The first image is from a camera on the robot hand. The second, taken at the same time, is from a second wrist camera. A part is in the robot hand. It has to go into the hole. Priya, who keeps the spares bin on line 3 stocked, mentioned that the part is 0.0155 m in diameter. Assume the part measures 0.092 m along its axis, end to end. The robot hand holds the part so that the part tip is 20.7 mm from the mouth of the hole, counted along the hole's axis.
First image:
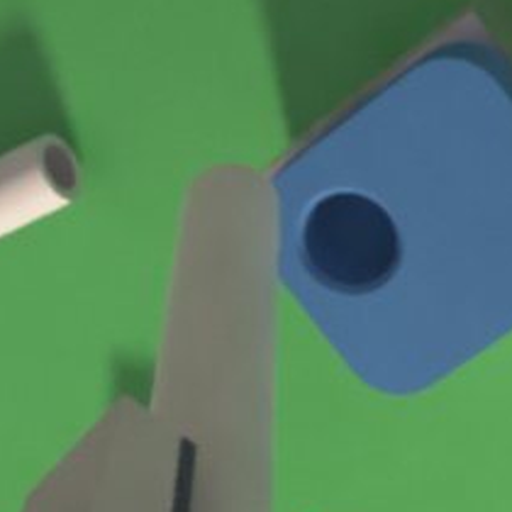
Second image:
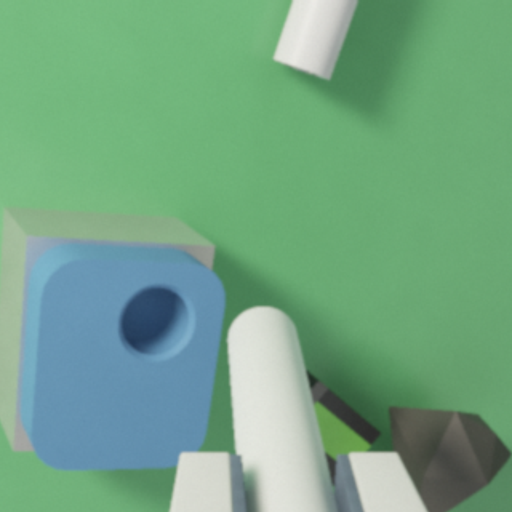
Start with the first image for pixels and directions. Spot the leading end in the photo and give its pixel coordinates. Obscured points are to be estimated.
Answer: (231, 206)
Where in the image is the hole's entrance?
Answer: (348, 241)
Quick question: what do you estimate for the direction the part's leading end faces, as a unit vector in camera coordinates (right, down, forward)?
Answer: [0.00, -0.34, 0.94]
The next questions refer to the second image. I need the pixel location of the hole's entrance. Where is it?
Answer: (157, 323)
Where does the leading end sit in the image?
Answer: (262, 339)
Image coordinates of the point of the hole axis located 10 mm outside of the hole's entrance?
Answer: (170, 337)
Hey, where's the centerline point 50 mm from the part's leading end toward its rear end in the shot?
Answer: (278, 442)
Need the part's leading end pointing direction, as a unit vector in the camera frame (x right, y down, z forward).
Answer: [0.00, -0.48, 0.88]
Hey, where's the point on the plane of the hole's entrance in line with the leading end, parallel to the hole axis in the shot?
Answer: (230, 311)
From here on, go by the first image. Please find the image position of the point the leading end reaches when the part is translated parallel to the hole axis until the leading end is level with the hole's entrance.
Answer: (268, 169)
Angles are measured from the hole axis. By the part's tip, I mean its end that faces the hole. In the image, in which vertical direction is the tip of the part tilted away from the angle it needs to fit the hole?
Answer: Up
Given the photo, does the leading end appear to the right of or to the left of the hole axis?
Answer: Left
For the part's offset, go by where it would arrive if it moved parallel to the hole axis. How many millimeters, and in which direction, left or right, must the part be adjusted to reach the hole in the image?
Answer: 14.4 mm, right
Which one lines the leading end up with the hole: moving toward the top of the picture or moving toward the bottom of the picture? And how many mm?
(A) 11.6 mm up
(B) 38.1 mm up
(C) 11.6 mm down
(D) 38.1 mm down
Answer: C
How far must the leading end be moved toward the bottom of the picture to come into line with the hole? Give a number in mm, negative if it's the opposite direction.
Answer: 11.6
